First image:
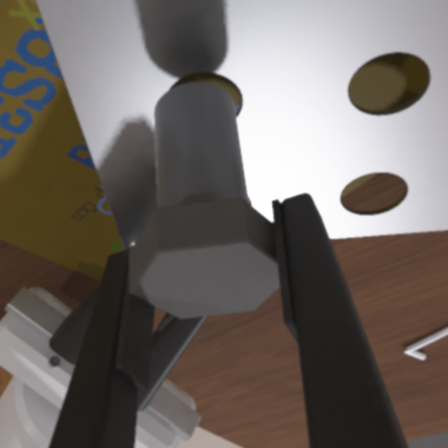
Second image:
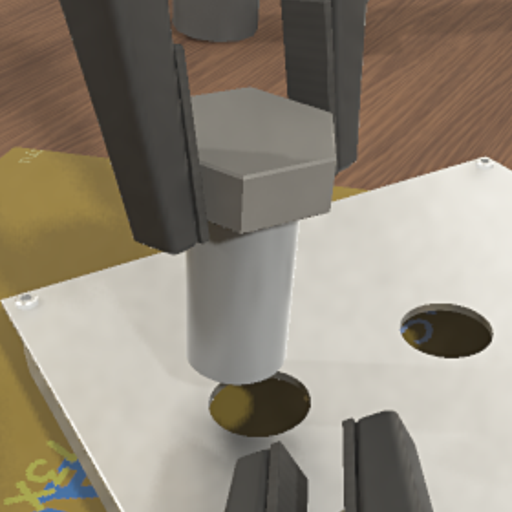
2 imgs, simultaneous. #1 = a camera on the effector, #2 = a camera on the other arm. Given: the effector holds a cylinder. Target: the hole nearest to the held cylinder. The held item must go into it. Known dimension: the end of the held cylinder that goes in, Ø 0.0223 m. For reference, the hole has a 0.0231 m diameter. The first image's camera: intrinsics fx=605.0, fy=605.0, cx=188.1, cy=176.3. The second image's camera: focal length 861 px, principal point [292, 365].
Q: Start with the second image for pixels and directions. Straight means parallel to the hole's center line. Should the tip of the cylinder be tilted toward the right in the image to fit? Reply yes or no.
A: yes

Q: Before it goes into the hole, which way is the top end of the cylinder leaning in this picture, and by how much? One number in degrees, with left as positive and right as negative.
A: -5°

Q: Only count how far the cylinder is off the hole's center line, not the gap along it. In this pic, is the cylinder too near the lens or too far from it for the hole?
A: Too far

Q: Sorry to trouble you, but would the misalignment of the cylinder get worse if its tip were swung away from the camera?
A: Yes

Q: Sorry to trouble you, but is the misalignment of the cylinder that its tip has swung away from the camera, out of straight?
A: Yes

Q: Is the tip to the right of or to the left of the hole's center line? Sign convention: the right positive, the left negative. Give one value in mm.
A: -5

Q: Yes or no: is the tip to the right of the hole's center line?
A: no
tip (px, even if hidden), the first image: [194, 107]
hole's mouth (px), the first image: [204, 103]
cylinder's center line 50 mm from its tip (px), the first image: [209, 265]
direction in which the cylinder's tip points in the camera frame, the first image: [-0.06, -0.78, 0.62]
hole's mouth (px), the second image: [259, 401]
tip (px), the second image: [235, 357]
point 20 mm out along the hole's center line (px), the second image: [256, 330]
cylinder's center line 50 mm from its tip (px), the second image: [246, 152]
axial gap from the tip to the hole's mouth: 9 mm
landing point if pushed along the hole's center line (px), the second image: [237, 388]
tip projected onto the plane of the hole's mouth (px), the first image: [194, 86]
